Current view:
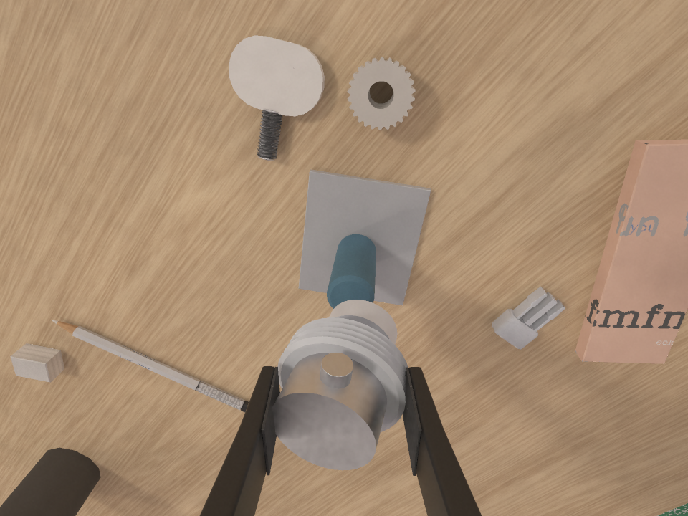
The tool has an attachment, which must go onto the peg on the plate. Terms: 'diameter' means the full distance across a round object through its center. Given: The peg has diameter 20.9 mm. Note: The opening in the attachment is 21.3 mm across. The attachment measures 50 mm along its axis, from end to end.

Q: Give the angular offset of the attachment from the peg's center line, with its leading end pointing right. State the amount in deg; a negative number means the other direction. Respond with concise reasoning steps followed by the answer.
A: Leading end at [362, 328]
50 mm back along its center line: [321, 432]
If it were straight, that would be at [354, 432]
The difference has a component of 32.2 px left
At about 3.37 px/mm, that's 32.2 / 3.37 = 9.6 mm
Its tail end leans asin(9.6 / 50) = 11° that way, so its leading end points right
Answer: 11
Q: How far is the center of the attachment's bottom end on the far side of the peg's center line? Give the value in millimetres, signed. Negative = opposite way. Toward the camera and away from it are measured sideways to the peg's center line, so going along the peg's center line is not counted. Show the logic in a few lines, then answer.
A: Leading end at [362, 328], peg at [350, 298]
Gap along the axis ≈ 13.9 mm
Pushed straight on, it lands at [364, 308]
Its miss has a component of 8.7 px farther from the camera
Scale that way ≈ 1.93 px/mm
Offset = 8.7 / 1.93 = 4.5 mm
Answer: 4.5
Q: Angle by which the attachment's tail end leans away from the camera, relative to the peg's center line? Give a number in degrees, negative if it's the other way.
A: 3
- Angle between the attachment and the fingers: 17 degrees
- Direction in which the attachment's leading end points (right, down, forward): [0.28, -0.48, 0.83]
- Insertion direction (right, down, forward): [0.09, -0.46, 0.89]
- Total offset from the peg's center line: 8.0 mm
